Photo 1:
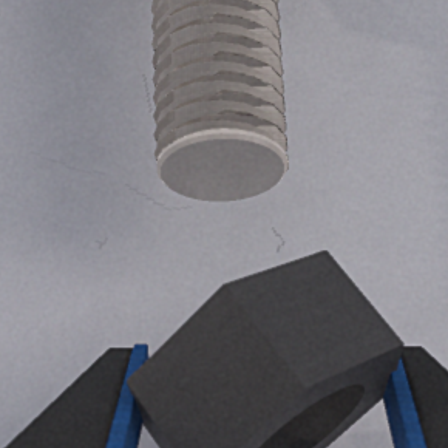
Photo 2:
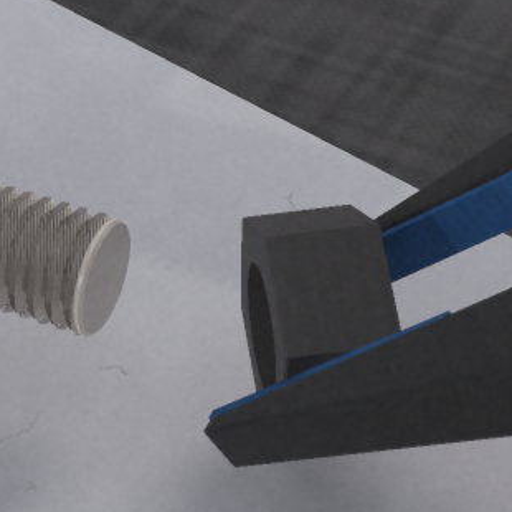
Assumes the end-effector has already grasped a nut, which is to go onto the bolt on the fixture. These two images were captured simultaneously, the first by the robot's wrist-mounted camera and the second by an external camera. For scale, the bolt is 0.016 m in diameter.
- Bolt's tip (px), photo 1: [222, 171]
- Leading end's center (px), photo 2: [261, 330]
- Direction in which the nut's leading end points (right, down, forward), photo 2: [-0.99, 0.12, 0.01]
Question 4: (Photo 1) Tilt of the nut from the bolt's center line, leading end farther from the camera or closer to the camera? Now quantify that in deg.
Farther, 3°
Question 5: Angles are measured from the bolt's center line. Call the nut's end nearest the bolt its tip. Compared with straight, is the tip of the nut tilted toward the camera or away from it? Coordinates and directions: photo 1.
The tip is tilted 3° away from the camera.
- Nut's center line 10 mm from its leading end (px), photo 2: [343, 320]
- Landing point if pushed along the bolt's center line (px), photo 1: [223, 175]
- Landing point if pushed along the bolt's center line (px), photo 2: [107, 283]
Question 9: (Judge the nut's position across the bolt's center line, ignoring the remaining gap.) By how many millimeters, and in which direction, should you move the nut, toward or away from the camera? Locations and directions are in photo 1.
0.9 mm toward the camera
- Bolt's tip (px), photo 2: [106, 278]
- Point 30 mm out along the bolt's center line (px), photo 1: [232, 418]
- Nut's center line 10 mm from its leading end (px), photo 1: [283, 408]
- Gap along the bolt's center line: 20.6 mm
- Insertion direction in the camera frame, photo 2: [-0.88, -0.27, 0.40]
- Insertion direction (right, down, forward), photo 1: [-0.04, -0.95, 0.31]
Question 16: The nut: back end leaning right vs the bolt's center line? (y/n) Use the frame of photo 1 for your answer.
Yes
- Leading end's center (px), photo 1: [230, 339]
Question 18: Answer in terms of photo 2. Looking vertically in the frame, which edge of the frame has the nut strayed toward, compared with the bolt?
The bottom edge
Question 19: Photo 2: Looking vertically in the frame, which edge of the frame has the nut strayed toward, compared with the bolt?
The bottom edge
